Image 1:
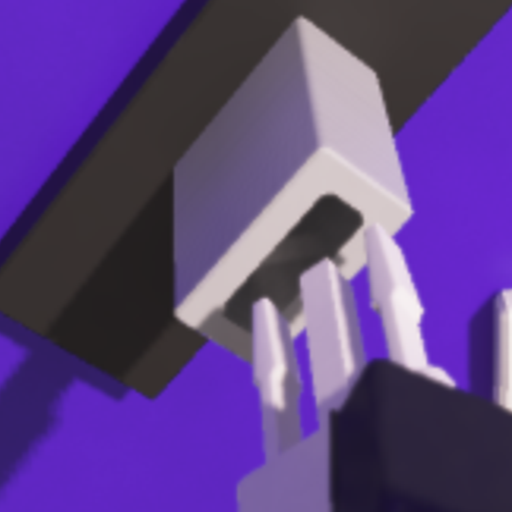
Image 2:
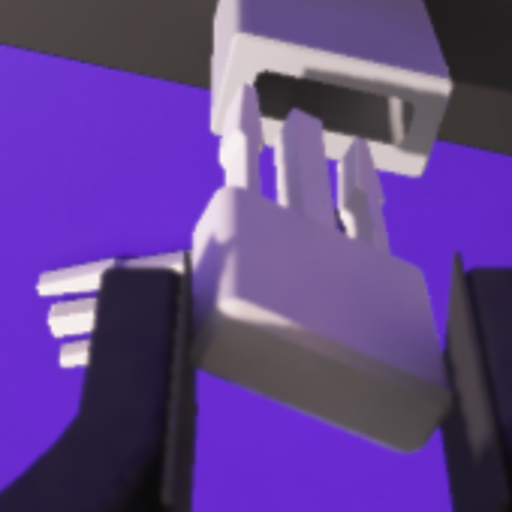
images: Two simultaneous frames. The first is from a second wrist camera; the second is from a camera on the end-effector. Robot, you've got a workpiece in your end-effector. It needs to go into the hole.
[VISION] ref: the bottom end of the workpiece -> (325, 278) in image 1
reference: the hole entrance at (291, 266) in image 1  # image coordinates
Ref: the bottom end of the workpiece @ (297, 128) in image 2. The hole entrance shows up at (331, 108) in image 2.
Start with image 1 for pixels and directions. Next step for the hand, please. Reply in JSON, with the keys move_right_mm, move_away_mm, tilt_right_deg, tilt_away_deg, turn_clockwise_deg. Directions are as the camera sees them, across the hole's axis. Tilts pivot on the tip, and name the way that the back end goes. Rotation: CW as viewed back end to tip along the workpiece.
{"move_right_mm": -3.3, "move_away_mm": 2.8, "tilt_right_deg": 0, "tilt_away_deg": 0, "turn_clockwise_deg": -14}

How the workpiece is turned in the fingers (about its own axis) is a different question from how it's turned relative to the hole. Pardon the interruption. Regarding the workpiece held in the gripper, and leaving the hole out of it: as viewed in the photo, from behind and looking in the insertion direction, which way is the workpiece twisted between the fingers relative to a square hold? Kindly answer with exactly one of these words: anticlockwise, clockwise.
clockwise

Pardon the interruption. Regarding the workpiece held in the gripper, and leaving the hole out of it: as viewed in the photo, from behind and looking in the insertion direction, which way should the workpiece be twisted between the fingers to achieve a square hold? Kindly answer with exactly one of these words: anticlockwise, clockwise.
anticlockwise
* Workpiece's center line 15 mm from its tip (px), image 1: (339, 364)
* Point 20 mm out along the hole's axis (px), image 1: (304, 376)
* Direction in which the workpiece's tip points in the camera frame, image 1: [-0.08, -0.64, 0.76]
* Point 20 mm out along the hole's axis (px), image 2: (344, 190)
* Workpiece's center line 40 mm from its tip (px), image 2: (318, 333)
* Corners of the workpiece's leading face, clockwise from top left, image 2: (242, 81), (369, 142), (350, 173), (224, 114)
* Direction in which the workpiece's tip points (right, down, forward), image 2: [-0.02, -0.52, 0.86]
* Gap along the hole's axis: 7.9 mm
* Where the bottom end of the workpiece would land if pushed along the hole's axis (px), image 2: (294, 98)
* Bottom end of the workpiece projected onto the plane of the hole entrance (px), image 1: (319, 238)
